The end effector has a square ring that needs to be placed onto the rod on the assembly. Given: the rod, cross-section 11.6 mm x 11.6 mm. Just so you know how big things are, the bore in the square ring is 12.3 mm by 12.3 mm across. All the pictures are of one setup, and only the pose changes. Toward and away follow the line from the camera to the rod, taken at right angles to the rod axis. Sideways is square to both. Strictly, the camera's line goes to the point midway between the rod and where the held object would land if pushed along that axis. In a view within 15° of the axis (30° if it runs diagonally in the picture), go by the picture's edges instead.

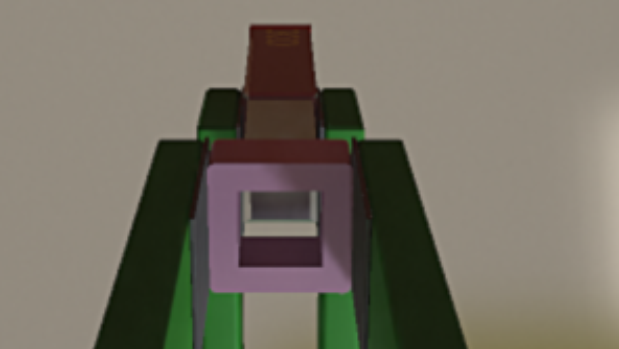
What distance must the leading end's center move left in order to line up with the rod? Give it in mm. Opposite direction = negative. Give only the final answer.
0.0
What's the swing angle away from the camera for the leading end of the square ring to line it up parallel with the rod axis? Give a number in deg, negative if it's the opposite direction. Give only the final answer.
0
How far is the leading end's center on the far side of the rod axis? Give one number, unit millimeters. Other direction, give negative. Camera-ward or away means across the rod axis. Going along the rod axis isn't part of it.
0.0
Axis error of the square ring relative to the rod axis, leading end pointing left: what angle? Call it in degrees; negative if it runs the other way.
0
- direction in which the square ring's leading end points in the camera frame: [0.01, -0.28, 0.96]

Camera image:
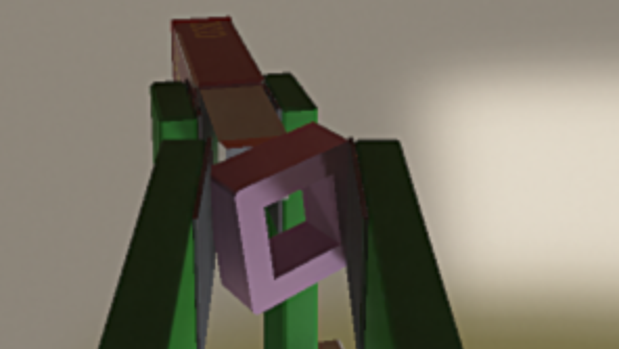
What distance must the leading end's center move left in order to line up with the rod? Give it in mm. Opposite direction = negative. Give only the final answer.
+0.2
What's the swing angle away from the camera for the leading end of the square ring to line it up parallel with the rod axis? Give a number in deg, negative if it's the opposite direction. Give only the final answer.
+8
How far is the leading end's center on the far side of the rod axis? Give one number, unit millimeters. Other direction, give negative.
+0.1
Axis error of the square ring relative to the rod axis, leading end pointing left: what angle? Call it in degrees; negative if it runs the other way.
+21
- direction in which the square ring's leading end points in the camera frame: [-0.56, -0.24, 0.79]

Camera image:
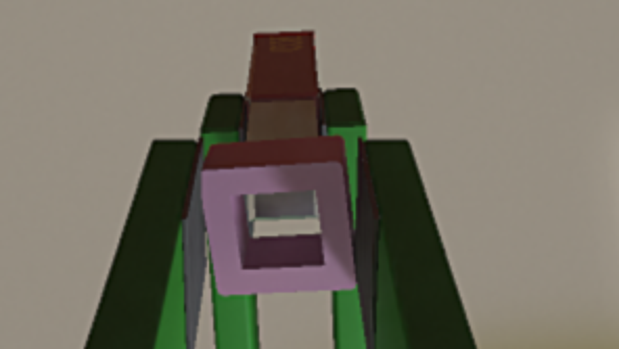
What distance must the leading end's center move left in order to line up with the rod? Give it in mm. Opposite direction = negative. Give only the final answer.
+0.1
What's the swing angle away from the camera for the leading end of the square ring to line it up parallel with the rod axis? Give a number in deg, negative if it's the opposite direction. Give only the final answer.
+4
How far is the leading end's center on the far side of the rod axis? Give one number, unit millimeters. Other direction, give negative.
+0.3
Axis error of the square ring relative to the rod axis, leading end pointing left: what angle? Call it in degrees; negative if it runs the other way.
-5
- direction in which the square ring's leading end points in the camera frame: [0.11, -0.31, 0.94]

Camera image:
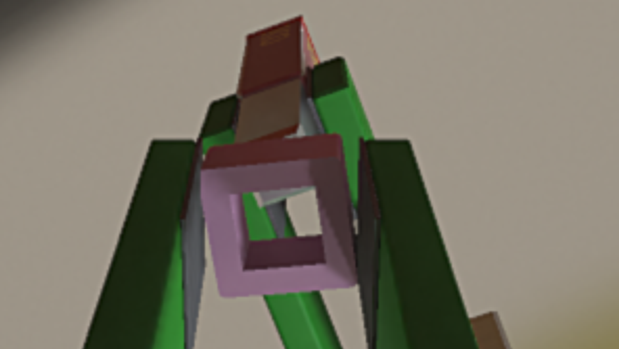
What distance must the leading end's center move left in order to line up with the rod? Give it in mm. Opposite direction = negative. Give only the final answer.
+0.8
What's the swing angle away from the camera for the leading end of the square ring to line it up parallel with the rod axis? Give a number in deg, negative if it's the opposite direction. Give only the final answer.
+1
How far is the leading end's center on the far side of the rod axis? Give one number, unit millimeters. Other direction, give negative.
+1.6
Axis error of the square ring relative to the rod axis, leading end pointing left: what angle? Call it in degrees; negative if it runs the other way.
-4
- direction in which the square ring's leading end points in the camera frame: [0.10, -0.27, 0.96]

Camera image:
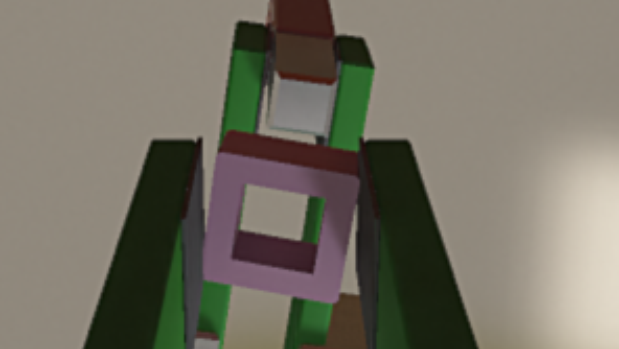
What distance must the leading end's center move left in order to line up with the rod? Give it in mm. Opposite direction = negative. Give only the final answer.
-3.6
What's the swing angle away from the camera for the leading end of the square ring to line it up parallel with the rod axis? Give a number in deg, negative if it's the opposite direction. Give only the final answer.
-1
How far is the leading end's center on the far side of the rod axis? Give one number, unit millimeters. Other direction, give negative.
+3.4
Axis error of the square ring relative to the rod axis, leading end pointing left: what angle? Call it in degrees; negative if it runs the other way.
-6
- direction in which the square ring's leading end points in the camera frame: [0.11, -0.26, 0.96]

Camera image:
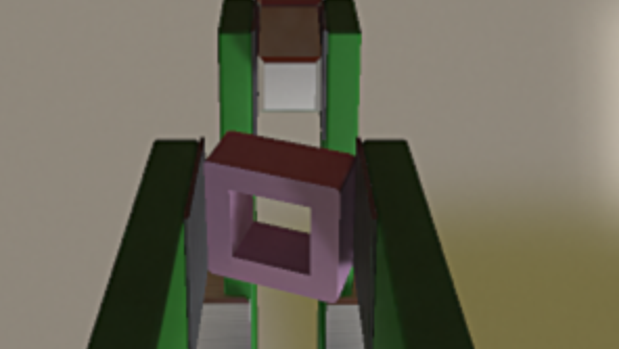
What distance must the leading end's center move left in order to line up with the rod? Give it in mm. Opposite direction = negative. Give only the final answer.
-0.2
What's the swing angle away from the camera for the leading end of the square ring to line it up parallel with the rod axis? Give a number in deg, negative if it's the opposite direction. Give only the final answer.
+3
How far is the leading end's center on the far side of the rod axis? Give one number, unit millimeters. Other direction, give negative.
+1.6
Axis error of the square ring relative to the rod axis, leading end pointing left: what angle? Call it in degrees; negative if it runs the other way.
-20
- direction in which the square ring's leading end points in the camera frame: [0.35, -0.42, 0.84]

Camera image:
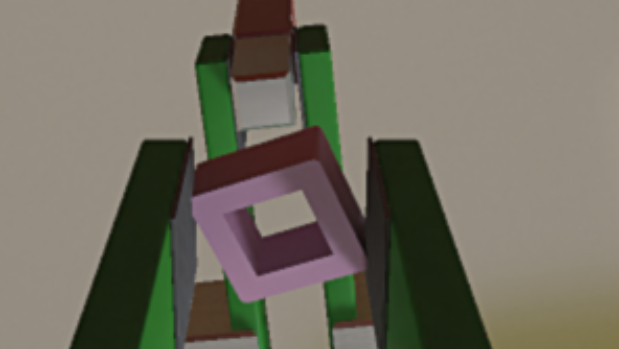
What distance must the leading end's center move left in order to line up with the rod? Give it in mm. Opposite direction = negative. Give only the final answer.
+3.7
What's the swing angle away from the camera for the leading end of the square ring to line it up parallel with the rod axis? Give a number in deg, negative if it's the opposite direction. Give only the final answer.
+10
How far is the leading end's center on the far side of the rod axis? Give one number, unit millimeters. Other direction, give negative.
-0.4
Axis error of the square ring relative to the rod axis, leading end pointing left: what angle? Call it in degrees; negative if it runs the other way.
-4
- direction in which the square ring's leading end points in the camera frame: [0.08, -0.45, 0.89]
